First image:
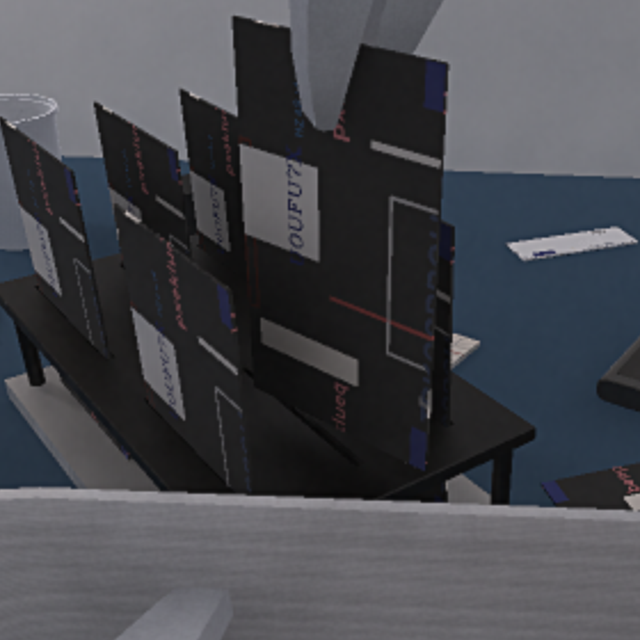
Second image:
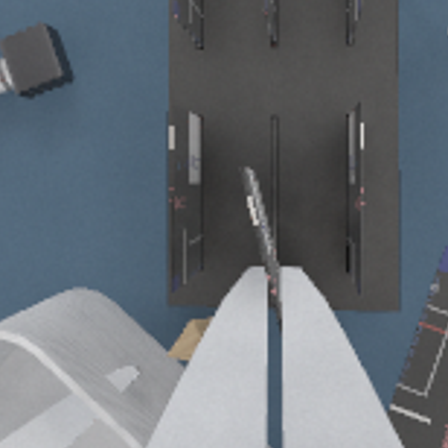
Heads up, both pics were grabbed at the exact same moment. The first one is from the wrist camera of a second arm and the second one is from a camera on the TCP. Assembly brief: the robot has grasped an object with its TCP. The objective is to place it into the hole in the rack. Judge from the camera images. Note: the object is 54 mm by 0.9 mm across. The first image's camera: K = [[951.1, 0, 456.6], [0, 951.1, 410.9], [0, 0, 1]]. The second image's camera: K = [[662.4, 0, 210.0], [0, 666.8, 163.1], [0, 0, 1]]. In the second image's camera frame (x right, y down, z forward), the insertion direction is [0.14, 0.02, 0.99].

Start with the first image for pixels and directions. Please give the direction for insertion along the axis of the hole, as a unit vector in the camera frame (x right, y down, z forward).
[-0.03, 0.84, 0.55]

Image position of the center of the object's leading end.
[335, 426]

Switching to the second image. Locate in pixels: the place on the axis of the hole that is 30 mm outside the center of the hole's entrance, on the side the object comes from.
[269, 196]

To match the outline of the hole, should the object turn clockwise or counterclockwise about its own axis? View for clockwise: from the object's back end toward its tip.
Clockwise

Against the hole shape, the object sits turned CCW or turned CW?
CCW

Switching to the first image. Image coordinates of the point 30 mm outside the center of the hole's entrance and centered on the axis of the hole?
[288, 303]

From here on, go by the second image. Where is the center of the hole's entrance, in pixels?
[273, 193]

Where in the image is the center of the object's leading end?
[272, 247]

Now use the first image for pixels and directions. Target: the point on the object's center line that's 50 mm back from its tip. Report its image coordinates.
[333, 221]

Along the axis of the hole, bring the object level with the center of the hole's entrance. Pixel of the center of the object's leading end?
[336, 445]

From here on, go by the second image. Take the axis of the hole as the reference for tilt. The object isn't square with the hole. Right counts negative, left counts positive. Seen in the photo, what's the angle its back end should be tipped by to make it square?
3°

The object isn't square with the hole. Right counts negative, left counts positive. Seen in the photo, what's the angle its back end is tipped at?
-3°

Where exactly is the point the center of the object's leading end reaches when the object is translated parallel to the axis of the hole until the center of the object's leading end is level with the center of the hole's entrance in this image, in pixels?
[273, 245]

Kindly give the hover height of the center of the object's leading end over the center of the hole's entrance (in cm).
0.5 cm

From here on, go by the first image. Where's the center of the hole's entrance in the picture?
[297, 411]

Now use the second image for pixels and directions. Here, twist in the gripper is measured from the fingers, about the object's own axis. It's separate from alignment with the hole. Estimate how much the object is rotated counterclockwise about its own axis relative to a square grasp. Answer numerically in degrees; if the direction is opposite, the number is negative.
14

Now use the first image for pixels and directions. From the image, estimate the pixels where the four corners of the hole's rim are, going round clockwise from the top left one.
[244, 368], [248, 367], [357, 460], [353, 461]

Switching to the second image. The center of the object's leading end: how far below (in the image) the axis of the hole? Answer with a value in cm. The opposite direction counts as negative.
1.8

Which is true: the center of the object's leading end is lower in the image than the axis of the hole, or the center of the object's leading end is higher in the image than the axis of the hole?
Lower

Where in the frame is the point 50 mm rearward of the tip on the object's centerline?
[271, 265]
